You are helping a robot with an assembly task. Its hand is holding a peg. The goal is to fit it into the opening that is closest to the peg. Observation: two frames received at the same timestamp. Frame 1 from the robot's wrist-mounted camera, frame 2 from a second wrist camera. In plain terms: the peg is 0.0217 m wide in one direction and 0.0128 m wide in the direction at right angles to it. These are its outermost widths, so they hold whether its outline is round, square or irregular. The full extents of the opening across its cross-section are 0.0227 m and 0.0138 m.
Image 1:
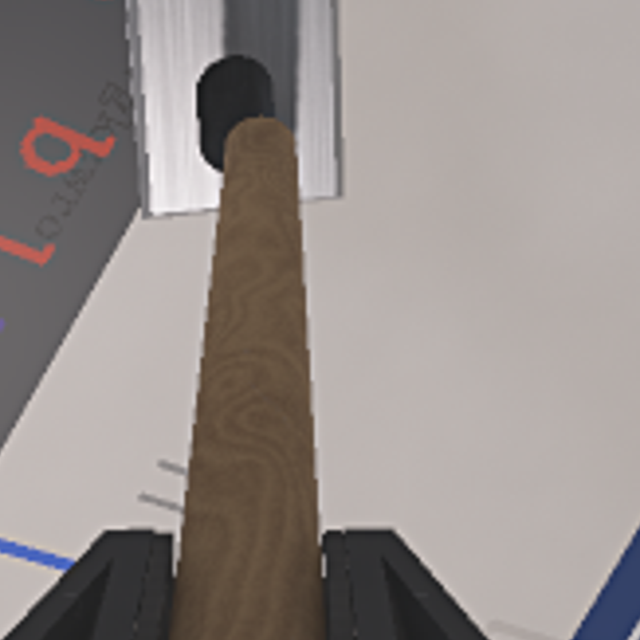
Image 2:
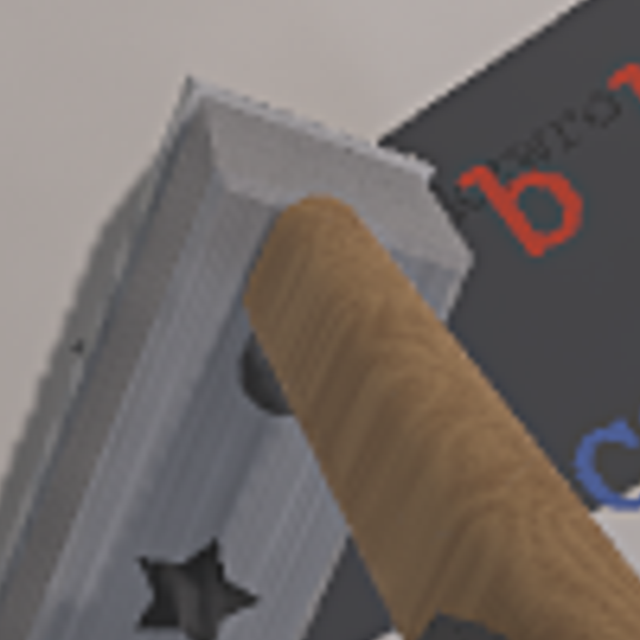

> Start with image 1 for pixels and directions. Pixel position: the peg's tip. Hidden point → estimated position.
[261, 171]

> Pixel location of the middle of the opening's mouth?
[236, 116]

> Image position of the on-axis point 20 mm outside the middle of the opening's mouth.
[248, 166]

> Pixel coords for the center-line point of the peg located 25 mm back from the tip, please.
[259, 249]

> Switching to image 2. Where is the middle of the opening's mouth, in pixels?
[300, 343]

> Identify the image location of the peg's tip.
[302, 267]

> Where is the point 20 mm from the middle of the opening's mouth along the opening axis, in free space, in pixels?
[318, 408]

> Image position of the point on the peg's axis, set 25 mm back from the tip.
[353, 350]

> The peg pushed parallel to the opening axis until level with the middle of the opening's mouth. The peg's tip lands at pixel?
[302, 265]

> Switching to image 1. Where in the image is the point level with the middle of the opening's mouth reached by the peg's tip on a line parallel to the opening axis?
[260, 169]

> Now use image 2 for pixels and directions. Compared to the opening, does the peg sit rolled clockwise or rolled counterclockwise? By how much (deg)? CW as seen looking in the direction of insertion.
Clockwise, 2 degrees

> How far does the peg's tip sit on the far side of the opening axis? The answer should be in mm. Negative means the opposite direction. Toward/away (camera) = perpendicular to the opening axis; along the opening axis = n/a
-10.9

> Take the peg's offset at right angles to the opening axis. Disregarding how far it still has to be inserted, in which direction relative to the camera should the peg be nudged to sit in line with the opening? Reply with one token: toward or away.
away

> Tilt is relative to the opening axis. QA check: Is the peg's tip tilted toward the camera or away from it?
The tip is tilted 4° toward the camera.

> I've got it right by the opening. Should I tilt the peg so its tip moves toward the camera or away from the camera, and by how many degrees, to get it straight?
Tip away from the camera, 4°

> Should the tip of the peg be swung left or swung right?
It should be swung right.

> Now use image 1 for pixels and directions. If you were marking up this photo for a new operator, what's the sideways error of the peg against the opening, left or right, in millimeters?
Right, 1.9 mm

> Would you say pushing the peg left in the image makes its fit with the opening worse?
No
